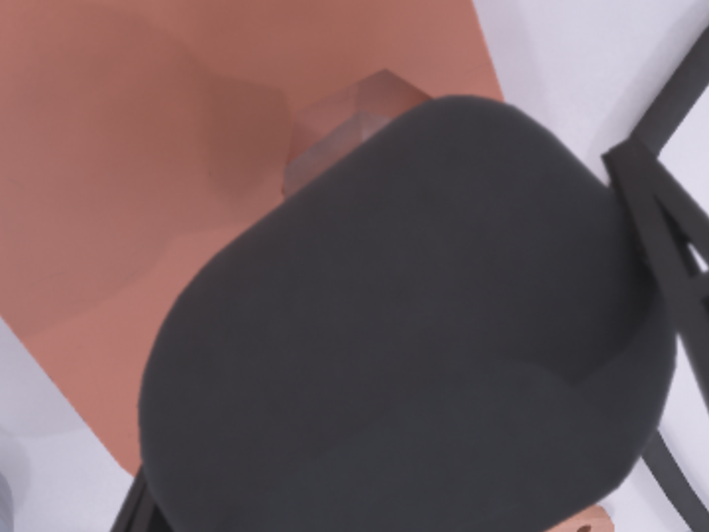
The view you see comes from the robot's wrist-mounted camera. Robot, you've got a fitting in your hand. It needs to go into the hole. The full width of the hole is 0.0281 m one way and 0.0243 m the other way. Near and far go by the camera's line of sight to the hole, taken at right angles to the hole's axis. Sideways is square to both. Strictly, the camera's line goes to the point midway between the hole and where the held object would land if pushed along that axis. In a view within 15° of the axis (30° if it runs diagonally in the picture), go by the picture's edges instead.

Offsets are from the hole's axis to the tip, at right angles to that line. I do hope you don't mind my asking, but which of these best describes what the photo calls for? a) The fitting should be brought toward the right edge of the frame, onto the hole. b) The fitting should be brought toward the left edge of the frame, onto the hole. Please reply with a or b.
a
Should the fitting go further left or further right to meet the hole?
right
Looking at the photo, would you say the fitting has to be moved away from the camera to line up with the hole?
Yes
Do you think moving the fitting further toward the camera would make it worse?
Yes
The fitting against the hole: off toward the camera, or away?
toward the camera
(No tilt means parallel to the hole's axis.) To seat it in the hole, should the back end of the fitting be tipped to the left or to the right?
right
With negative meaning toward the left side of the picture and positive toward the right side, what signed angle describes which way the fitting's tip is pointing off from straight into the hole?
+14°
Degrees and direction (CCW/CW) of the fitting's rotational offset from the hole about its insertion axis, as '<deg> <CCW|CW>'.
22 CCW
